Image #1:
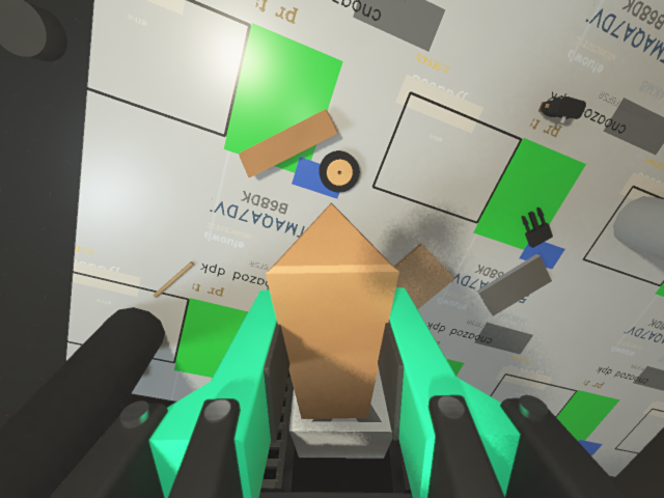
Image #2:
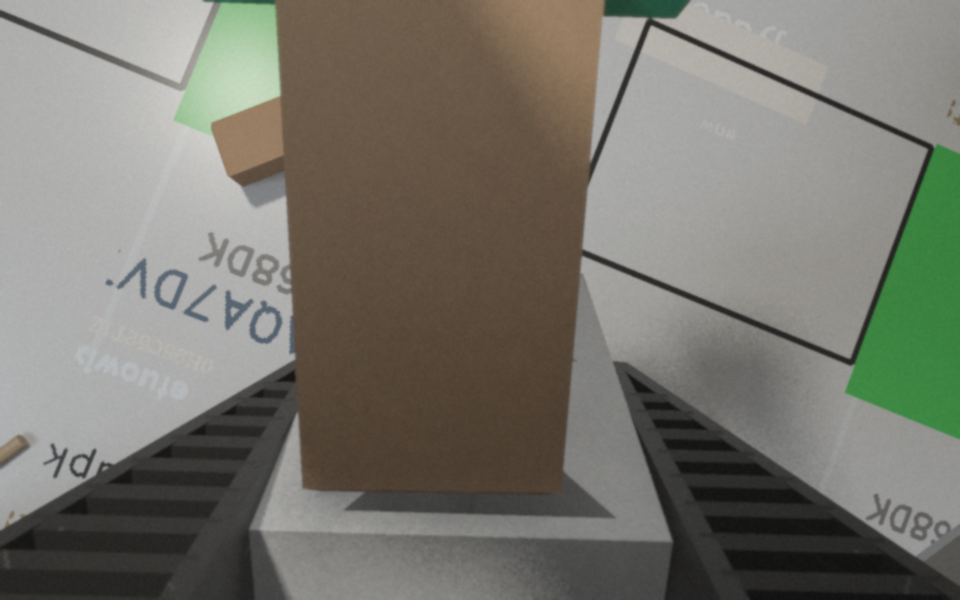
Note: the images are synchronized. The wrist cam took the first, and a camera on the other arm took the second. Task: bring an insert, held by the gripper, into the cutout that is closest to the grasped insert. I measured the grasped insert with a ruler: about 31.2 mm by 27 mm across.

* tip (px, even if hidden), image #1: [334, 399]
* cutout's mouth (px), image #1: [346, 400]
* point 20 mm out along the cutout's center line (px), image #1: [347, 384]
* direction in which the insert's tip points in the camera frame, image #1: [0.01, 0.72, 0.70]
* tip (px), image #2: [434, 457]
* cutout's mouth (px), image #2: [480, 469]
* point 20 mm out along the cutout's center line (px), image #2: [485, 331]
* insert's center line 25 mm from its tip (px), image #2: [437, 279]
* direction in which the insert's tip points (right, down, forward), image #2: [-0.04, 0.92, 0.38]
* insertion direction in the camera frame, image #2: [-0.04, 0.92, 0.38]
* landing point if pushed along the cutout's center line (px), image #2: [434, 468]
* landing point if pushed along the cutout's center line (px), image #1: [334, 400]
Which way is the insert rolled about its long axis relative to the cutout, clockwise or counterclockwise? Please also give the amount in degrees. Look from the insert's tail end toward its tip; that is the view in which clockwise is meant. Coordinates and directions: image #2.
1° counterclockwise
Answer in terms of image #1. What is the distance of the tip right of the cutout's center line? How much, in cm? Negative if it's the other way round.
-0.60
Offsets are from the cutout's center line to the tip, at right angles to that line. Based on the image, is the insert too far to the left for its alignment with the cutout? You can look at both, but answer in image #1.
Yes
